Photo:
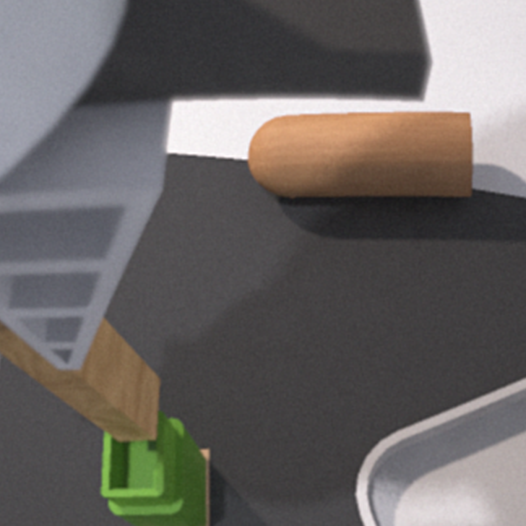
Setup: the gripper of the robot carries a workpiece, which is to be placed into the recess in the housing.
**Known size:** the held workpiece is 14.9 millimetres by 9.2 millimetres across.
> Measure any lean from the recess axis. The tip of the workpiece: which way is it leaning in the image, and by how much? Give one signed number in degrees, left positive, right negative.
-5°
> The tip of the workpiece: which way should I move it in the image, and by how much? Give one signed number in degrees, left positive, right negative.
5°
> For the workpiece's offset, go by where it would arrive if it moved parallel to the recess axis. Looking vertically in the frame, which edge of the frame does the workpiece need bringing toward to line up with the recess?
The bottom edge
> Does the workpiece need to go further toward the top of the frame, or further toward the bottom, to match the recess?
Further toward the bottom
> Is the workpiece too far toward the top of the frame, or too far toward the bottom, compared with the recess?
Too far toward the top
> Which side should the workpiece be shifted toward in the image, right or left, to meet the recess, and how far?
Left, 2.3 mm
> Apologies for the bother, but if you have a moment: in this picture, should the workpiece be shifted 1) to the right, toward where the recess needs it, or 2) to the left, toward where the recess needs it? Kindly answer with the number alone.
2
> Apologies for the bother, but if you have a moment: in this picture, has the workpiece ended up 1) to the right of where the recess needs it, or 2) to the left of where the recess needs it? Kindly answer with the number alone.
1
